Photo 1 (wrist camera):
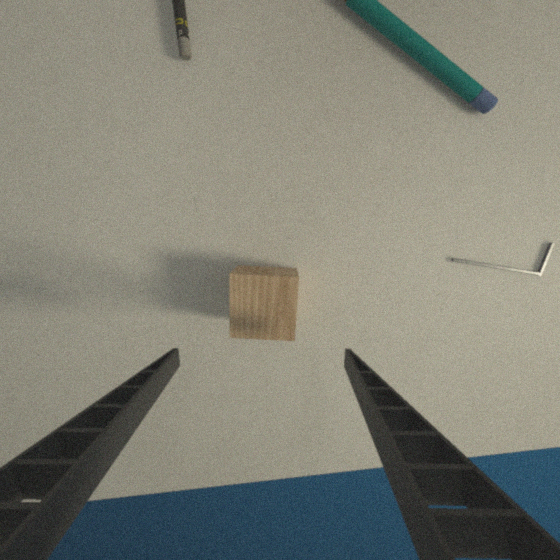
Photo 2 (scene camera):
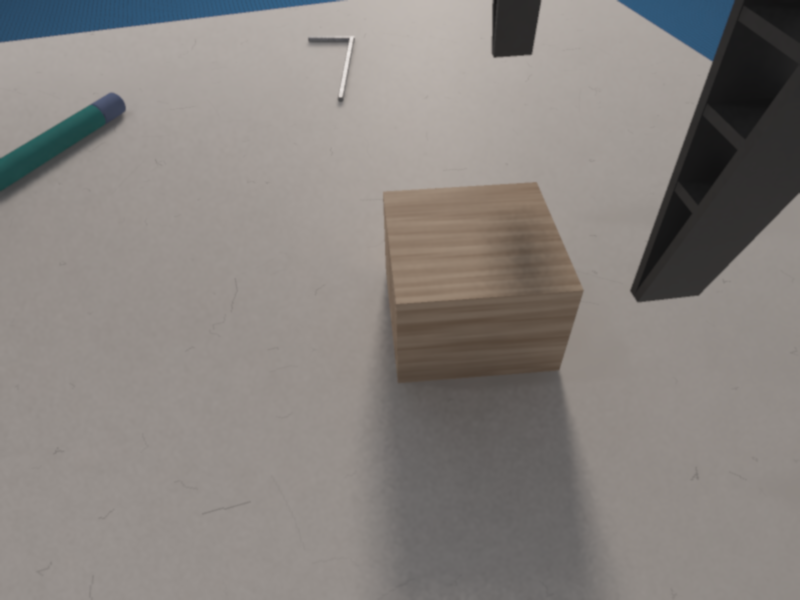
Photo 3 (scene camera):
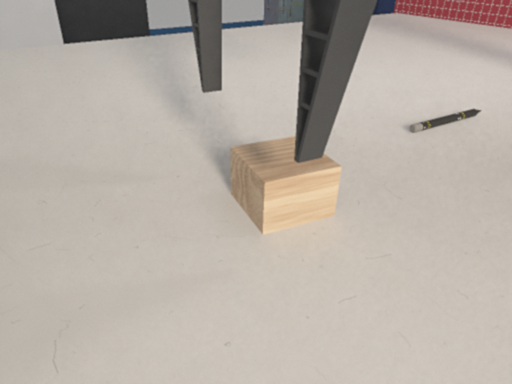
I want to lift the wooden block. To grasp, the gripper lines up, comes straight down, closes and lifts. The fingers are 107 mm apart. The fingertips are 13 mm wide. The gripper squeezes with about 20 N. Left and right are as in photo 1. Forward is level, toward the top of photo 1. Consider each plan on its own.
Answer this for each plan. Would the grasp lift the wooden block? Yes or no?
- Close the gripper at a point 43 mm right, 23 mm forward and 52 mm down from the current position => No
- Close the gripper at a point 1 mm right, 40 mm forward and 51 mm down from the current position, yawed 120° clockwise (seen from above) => Yes
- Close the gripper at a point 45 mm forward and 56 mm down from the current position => Yes
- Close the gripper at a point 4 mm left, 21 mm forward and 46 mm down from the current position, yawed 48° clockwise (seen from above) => Yes
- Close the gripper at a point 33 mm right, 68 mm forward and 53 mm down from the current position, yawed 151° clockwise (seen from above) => No
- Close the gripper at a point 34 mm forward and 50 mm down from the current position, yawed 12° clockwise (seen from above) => Yes
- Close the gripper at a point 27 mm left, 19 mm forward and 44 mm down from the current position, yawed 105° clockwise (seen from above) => No
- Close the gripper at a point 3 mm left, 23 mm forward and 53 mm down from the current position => Yes
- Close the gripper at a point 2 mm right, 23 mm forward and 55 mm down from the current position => Yes
